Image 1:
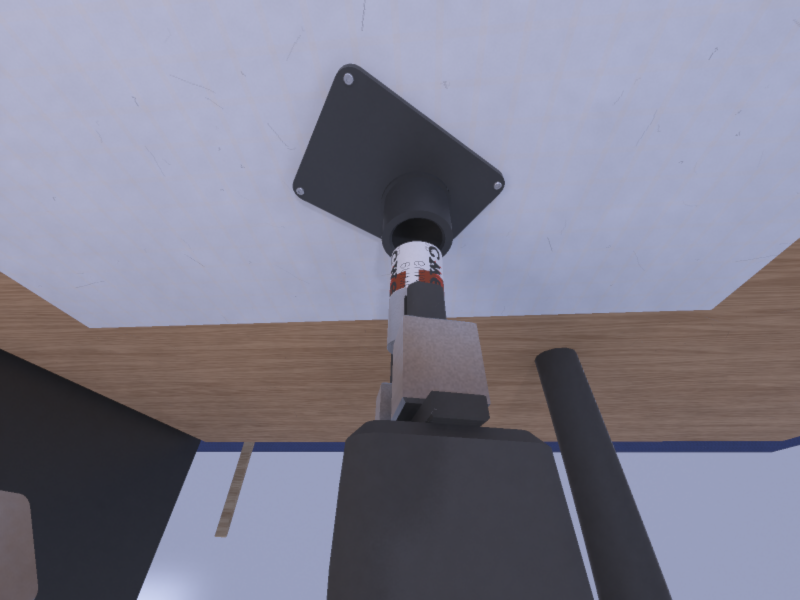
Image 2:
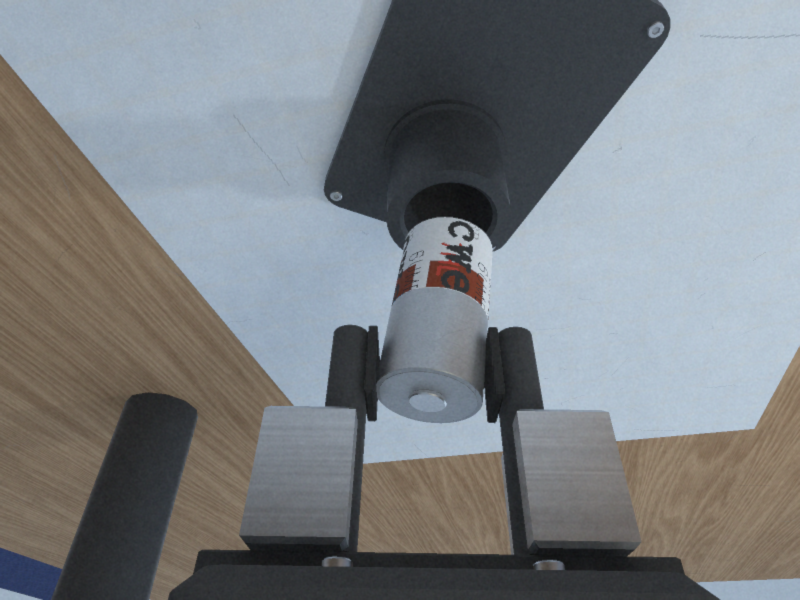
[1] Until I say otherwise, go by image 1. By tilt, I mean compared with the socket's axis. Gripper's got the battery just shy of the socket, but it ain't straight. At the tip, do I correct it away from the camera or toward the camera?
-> Away
